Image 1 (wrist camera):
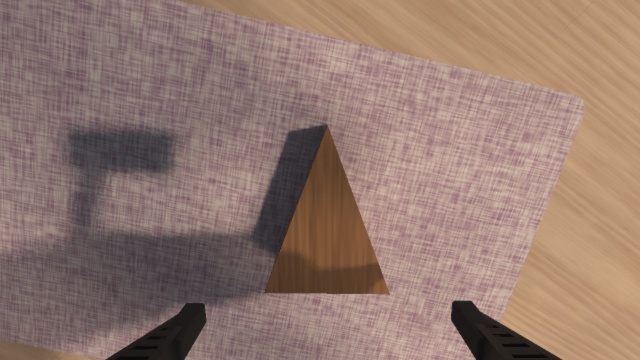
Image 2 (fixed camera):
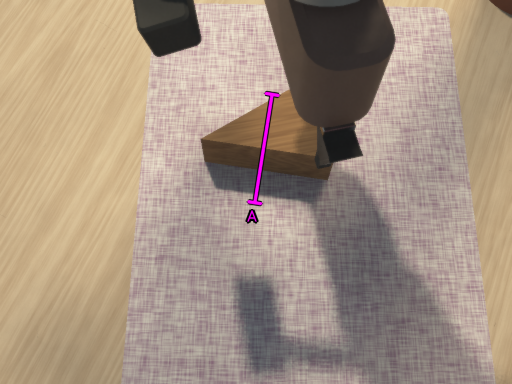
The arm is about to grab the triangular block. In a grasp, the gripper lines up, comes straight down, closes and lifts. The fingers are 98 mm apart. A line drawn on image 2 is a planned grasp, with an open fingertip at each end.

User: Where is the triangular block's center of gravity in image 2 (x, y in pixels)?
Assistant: [281, 136]
